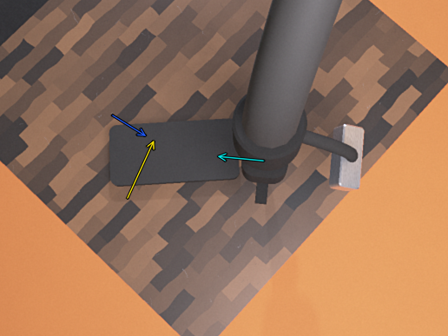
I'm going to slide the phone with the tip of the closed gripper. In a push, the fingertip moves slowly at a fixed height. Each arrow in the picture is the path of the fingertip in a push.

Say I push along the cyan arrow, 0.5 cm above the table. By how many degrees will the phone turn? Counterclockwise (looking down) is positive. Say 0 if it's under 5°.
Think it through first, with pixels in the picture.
The push goes from (263, 160) to (218, 156).
In the picture, it goes mostly left.
The center of mass is at (174, 152).
The push's line passes through the center of mass.
Pushing left, through the center of mass, slides it with almost no turn.
Answer: 0
